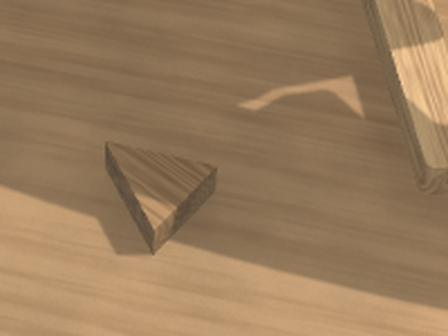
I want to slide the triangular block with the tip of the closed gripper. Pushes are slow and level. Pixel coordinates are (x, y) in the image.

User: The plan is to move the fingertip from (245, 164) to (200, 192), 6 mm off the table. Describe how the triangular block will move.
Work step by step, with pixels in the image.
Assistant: In the image, it goes mostly left.
The center of mass is at (158, 191). Projected to the push's height, it's at (157, 197).
The push's line passes below the center of mass.
Pushing left, below the center of mass, turns it clockwise.
Answer: It slides, and turns clockwise by about 15° (seen from above).
